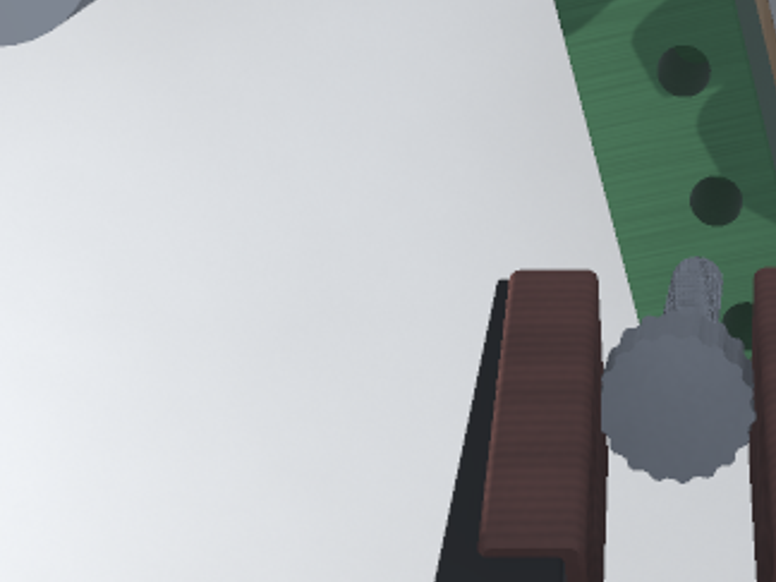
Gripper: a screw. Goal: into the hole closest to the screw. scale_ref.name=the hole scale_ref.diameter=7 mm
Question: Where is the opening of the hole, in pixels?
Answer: (716, 201)
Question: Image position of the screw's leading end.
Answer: (697, 280)
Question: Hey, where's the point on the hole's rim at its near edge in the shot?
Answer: (721, 176)
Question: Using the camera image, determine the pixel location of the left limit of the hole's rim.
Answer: (690, 195)
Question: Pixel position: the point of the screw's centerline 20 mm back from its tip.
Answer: (685, 349)
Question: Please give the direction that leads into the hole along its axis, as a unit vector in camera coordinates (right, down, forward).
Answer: [0.12, -0.22, 0.97]
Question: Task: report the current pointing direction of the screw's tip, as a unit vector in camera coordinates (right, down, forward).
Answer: [0.10, -0.19, 0.98]
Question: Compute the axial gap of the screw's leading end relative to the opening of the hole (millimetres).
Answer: 28
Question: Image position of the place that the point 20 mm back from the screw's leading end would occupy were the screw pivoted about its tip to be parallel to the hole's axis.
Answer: (679, 355)
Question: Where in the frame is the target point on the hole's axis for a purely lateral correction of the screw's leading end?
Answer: (697, 281)
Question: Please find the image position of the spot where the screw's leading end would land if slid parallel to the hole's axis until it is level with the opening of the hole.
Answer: (715, 200)
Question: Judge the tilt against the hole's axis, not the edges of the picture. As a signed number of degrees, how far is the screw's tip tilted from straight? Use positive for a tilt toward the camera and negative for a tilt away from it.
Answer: -2°
